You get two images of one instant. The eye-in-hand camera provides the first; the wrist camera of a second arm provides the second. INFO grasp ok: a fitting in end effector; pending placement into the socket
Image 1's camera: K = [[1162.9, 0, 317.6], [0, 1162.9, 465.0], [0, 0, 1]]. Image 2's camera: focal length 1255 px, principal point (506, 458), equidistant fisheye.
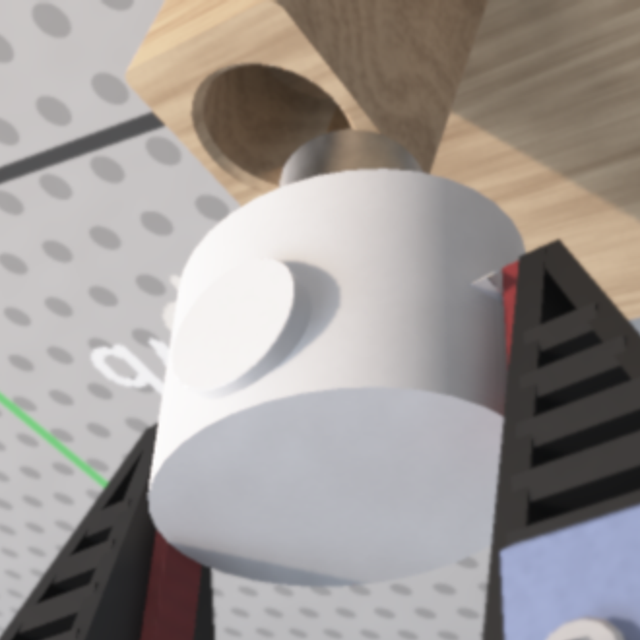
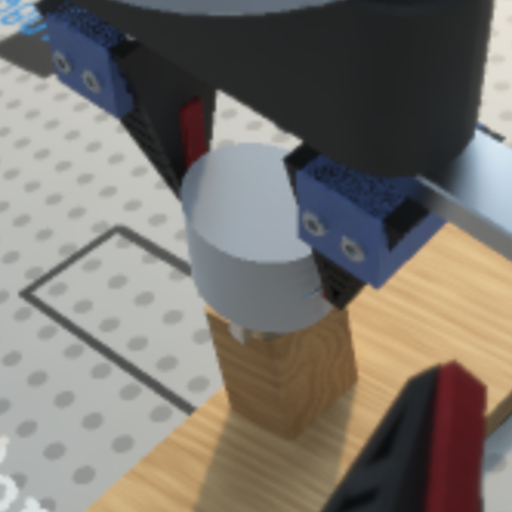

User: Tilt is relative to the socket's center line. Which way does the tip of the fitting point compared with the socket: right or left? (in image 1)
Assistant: Left

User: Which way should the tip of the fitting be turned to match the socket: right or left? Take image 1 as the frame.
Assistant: Right

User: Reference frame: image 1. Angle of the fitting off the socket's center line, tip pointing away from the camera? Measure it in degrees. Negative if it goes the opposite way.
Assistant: 8

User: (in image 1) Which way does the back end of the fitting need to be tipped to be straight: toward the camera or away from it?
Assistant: The back end needs to be tipped away from the camera.

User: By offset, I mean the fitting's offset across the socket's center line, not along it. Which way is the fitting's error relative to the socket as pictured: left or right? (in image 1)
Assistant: Right

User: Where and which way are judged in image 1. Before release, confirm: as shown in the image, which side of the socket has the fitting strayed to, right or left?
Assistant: Right
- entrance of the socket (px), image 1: (275, 135)
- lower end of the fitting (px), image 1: (352, 184)
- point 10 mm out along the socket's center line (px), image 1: (242, 210)
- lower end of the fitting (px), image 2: (267, 313)
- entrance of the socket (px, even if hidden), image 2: (273, 293)
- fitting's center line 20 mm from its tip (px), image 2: (263, 254)
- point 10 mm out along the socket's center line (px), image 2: (266, 257)
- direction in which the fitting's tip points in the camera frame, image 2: [-0.11, 0.49, 0.87]
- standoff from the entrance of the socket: 1.9 mm
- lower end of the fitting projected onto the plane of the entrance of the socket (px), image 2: (269, 320)
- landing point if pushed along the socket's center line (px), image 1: (357, 171)
